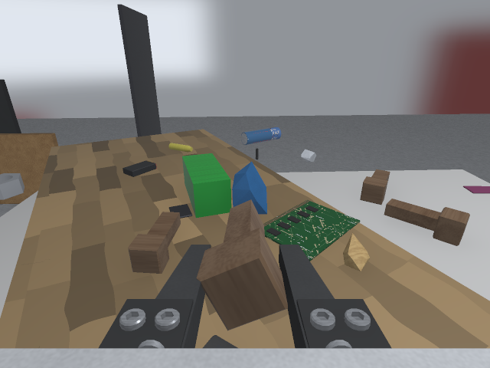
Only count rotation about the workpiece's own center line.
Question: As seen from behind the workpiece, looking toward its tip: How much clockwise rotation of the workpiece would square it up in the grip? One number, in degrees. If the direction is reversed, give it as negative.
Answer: 25
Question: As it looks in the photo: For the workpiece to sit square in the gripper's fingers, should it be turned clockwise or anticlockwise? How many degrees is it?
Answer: clockwise, 25 deg
